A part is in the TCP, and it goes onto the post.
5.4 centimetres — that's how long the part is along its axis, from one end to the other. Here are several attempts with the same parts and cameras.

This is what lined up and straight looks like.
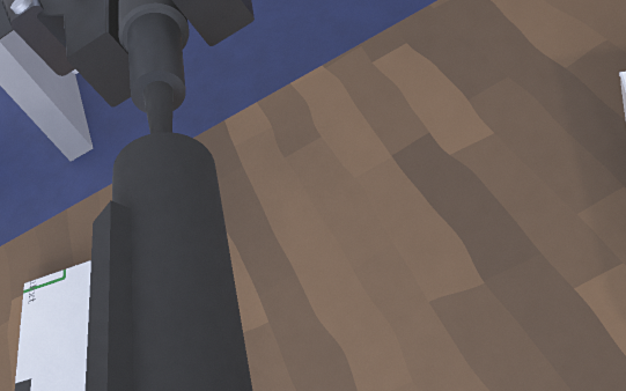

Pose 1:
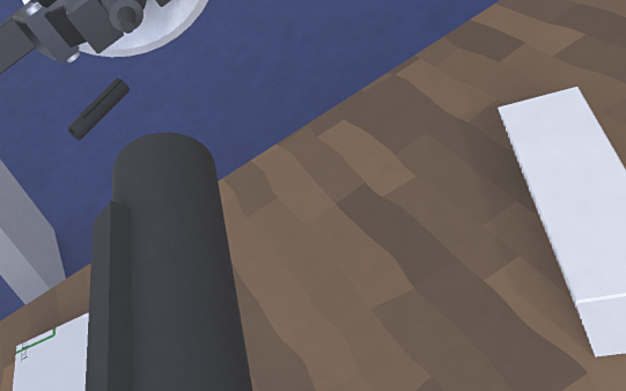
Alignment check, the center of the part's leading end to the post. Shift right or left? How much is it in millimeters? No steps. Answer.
1.9 mm left

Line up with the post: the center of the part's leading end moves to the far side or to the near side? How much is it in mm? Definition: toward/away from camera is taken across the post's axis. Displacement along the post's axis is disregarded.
0.4 mm to the far side

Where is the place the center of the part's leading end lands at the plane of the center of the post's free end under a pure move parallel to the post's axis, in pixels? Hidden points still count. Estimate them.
(136, 24)

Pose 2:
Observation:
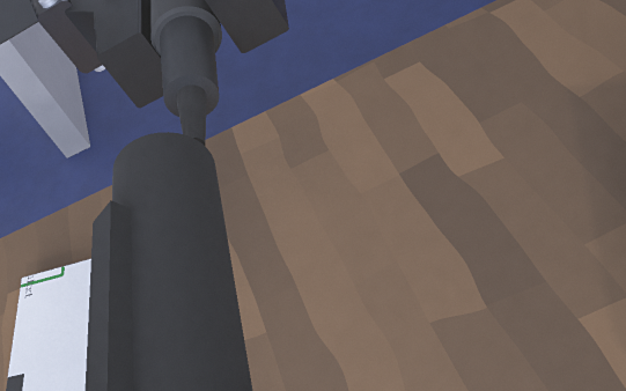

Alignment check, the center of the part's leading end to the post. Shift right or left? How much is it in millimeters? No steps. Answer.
4.2 mm right

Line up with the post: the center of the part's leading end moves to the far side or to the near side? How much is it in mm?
0.3 mm to the far side

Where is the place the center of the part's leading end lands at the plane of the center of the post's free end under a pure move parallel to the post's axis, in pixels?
(163, 144)

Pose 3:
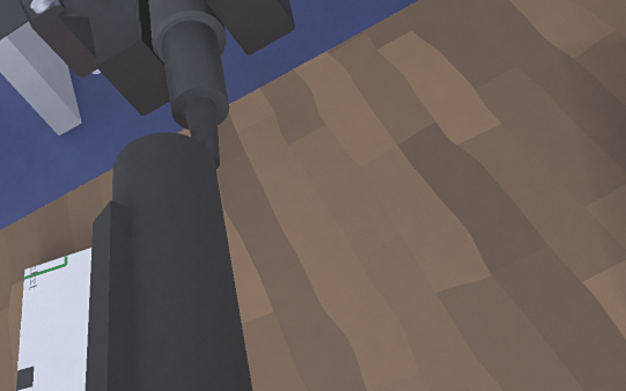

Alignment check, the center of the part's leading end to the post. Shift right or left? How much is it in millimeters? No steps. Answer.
5.8 mm right

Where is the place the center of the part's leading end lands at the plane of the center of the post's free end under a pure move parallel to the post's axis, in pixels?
(163, 168)

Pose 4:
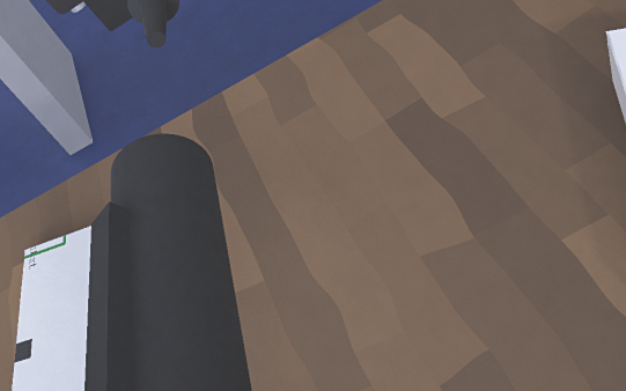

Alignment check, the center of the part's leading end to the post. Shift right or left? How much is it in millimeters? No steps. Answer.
0.6 mm right

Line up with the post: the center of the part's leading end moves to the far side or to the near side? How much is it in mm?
8.6 mm to the near side

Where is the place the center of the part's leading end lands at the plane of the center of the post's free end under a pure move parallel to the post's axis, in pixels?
(156, 89)

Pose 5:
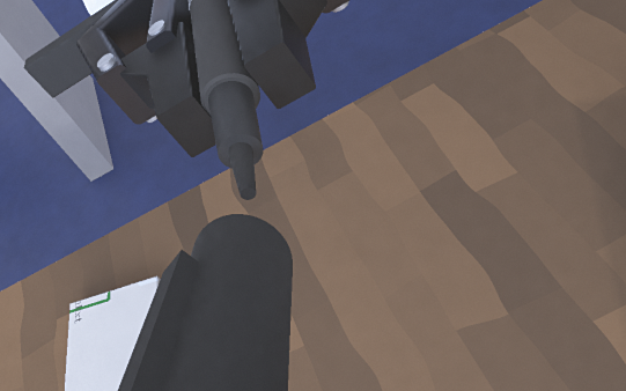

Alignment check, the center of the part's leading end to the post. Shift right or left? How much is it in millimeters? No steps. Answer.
2.4 mm right

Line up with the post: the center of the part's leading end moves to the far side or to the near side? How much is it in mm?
9.4 mm to the far side

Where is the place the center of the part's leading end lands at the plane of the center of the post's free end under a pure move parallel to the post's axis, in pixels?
(225, 151)

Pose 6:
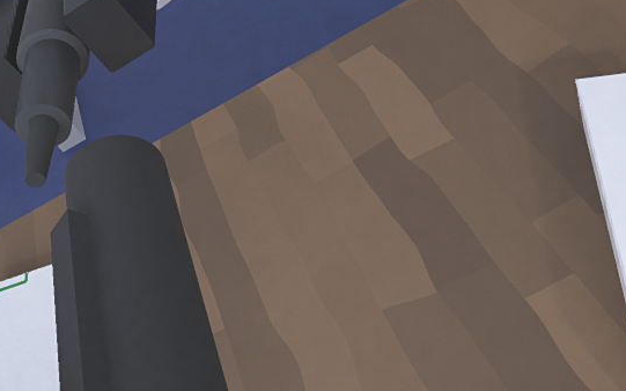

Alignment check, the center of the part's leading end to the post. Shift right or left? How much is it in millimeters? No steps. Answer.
10.0 mm left

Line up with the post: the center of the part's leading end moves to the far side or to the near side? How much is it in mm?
3.0 mm to the far side

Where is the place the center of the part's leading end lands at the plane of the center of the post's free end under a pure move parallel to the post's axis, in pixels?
(115, 168)

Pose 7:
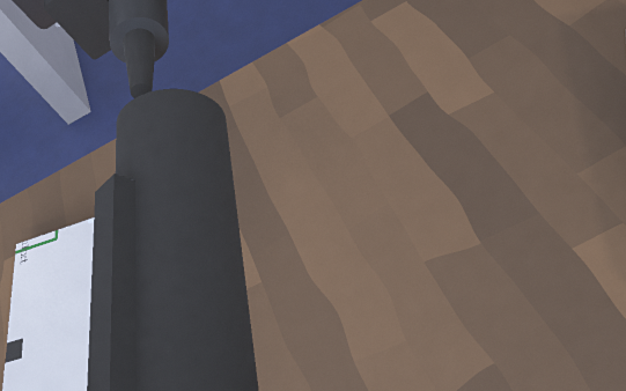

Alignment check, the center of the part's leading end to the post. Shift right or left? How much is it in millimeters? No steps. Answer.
3.3 mm left

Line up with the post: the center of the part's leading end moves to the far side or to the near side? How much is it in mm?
1.4 mm to the near side

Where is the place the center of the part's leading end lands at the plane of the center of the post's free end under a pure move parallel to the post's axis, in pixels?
(168, 99)
